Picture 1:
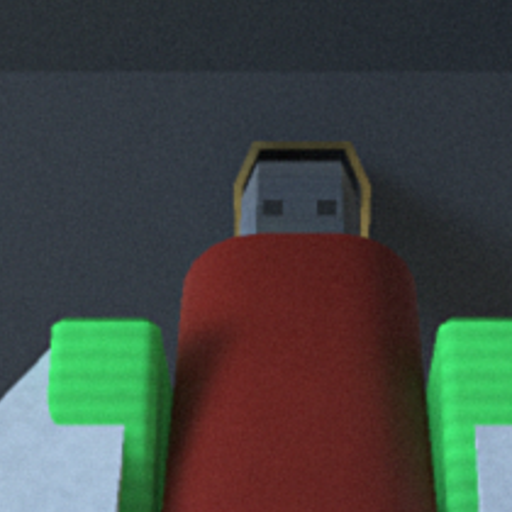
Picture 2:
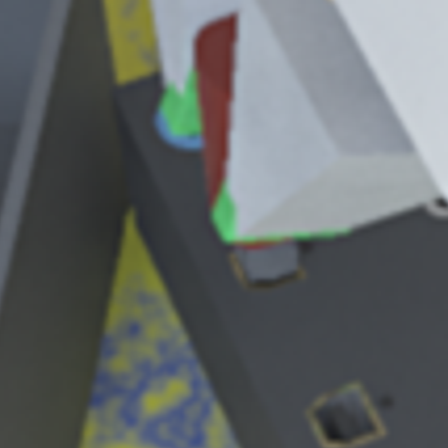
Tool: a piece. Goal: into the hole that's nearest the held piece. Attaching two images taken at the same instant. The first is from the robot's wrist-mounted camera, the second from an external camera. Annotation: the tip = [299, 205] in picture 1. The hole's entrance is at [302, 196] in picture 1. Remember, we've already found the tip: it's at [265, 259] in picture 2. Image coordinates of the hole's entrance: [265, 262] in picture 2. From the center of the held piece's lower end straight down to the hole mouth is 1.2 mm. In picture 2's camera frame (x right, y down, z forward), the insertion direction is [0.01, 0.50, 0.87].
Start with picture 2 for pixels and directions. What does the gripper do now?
It's lined up and straight, so push it straight in.
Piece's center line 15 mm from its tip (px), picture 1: [299, 343]
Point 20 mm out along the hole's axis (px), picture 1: [302, 385]
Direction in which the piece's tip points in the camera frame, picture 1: [0.00, -0.71, 0.70]
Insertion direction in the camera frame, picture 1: [0.00, -0.71, 0.70]
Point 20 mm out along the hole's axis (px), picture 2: [257, 176]
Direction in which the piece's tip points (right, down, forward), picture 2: [0.01, 0.50, 0.87]
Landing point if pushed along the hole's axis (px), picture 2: [265, 263]
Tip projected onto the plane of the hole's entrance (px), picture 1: [299, 195]
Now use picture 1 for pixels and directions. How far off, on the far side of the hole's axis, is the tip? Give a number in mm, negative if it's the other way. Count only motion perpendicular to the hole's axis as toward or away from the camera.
0
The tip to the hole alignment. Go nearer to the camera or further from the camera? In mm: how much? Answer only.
0 mm
